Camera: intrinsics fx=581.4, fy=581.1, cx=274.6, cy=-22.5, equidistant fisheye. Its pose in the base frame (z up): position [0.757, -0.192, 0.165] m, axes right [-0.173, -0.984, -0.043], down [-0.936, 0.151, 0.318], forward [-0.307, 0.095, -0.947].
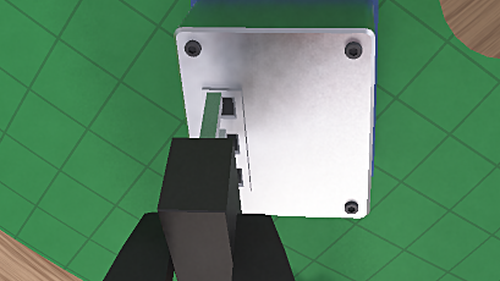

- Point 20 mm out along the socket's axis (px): (210, 187)
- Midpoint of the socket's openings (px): (226, 143)

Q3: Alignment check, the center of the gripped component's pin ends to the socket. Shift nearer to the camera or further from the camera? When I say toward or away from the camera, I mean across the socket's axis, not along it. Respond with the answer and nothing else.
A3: Further

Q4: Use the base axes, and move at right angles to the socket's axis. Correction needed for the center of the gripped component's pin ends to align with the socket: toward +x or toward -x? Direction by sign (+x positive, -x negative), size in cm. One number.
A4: -1.05
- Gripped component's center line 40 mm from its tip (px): (204, 261)
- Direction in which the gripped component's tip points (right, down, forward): [0.01, -0.46, 0.89]

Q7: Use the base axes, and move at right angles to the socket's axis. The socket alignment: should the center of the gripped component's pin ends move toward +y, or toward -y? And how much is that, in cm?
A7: +y, 0.26 cm
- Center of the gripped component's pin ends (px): (219, 133)

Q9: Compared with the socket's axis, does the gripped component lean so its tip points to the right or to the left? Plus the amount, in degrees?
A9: Left, 10 deg

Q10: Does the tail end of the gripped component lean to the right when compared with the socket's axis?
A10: Yes

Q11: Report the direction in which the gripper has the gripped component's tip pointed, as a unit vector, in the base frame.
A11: [0.16, 0.01, -0.99]
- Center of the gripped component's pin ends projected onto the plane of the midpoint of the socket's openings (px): (227, 111)

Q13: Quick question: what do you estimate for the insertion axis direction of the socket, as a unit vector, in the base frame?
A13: [-0.01, -0.09, -1.00]

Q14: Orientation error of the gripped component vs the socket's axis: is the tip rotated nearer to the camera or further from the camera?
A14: Nearer

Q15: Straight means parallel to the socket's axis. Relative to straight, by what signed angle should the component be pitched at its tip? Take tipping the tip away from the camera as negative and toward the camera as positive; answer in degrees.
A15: -6°

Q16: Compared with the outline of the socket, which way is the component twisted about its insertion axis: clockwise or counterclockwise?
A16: It's twisted clockwise.
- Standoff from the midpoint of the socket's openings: 1.08 cm
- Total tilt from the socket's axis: 11 deg
